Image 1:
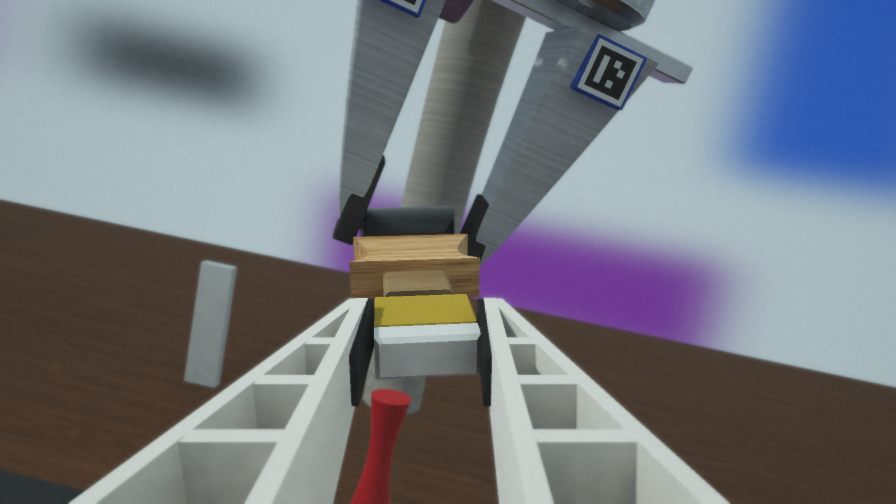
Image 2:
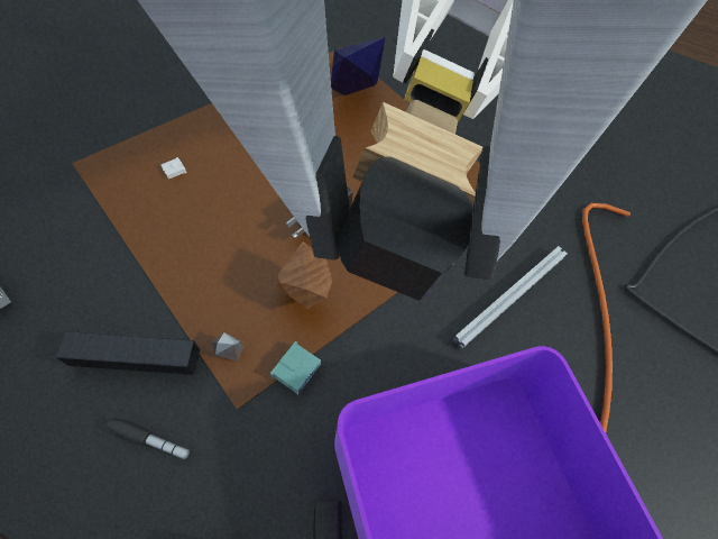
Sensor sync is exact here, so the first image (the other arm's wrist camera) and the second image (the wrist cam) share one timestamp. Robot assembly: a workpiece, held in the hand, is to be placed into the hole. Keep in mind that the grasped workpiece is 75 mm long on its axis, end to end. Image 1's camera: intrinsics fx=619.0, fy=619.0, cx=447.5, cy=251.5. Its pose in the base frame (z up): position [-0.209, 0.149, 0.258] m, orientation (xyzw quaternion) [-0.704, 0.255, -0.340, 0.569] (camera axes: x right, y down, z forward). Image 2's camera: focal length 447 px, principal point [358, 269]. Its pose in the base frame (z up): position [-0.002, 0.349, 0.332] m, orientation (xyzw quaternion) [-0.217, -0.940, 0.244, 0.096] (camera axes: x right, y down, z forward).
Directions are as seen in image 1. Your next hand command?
It's lined up and straight, so slide it straight in.
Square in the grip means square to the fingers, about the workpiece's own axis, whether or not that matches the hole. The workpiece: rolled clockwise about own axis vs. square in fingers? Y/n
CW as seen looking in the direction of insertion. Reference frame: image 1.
Yes
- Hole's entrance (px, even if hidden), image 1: [421, 313]
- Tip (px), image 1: [418, 300]
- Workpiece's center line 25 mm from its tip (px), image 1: [413, 269]
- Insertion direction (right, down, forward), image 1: [0.10, 0.29, -0.95]
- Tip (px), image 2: [432, 114]
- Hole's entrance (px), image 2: [436, 101]
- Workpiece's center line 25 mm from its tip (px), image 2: [422, 155]
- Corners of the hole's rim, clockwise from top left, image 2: [416, 83], [463, 104], [455, 118], [409, 97]
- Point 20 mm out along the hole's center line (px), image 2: [428, 131]
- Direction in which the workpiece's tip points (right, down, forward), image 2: [0.24, -0.75, 0.62]
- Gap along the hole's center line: 9.1 mm
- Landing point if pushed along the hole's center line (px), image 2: [436, 101]
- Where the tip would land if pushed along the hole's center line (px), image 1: [421, 313]
